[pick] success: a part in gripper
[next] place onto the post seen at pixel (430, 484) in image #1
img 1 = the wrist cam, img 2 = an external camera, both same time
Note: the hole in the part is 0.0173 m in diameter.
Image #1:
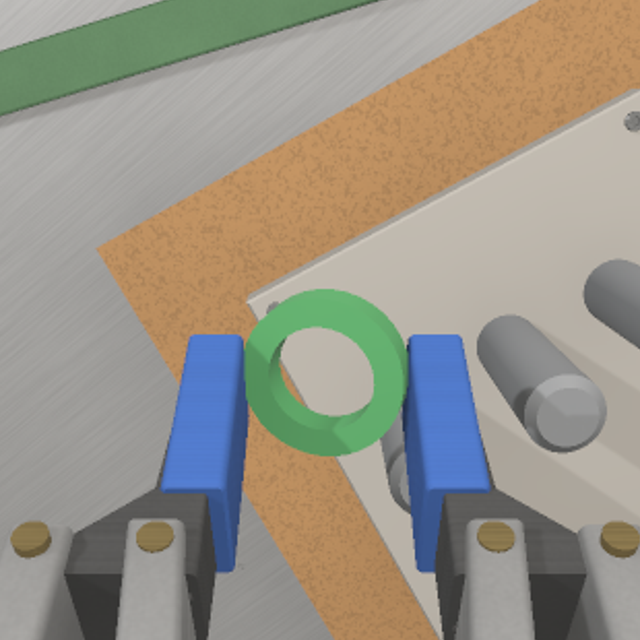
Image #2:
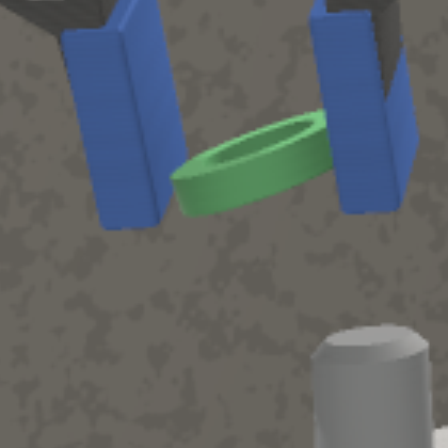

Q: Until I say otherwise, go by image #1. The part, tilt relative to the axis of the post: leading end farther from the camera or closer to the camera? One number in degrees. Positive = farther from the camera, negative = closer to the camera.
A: -1
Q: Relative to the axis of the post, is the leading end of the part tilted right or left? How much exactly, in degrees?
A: Right, 16 degrees
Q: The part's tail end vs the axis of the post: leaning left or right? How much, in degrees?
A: Left, 16 degrees
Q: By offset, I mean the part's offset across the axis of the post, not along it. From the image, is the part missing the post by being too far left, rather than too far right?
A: Yes
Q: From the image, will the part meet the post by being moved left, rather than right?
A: No
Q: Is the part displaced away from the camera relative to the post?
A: No
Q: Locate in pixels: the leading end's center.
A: [330, 367]
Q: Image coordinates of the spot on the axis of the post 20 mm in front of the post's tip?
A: [444, 531]
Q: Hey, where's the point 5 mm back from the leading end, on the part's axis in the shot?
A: [322, 377]
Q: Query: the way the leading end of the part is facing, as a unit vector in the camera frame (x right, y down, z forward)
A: [0.25, -0.35, 0.90]
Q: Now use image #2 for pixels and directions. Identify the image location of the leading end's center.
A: [271, 180]
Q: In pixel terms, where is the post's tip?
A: [369, 335]
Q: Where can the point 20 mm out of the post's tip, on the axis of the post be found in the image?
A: [361, 188]
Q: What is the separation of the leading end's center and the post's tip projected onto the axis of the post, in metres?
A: 0.0173 m
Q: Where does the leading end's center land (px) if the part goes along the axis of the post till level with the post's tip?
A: [278, 298]
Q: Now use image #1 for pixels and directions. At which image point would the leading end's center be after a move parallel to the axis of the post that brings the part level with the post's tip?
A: [329, 342]
